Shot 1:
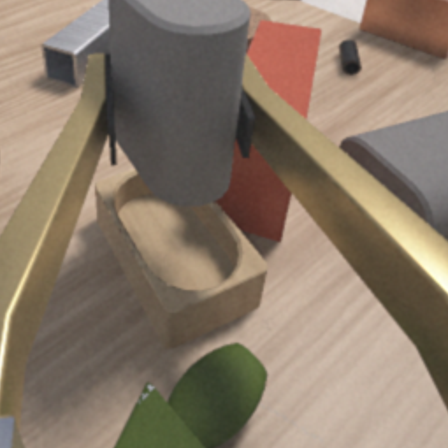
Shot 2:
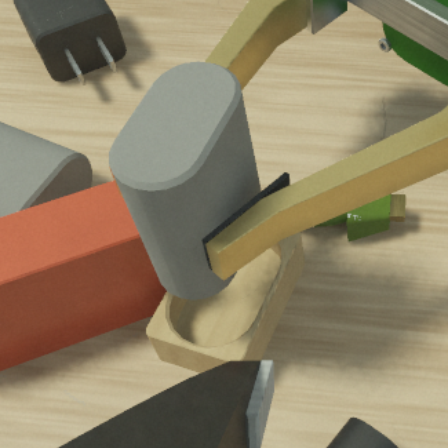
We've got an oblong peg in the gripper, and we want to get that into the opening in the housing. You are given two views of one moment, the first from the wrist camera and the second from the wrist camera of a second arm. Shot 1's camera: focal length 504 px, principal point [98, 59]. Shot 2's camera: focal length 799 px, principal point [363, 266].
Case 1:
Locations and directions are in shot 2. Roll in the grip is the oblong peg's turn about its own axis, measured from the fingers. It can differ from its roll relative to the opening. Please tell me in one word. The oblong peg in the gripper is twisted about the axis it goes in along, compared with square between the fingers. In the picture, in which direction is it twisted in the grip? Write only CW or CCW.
CCW
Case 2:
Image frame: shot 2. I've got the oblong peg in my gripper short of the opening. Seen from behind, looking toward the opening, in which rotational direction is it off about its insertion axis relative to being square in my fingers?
Counter-clockwise
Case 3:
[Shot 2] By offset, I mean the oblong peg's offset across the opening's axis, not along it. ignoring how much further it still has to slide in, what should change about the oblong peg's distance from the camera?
make it farther
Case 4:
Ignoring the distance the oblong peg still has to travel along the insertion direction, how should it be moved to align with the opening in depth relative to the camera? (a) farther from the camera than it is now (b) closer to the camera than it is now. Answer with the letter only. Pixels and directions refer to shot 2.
a
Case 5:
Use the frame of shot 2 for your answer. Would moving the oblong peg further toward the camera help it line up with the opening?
No
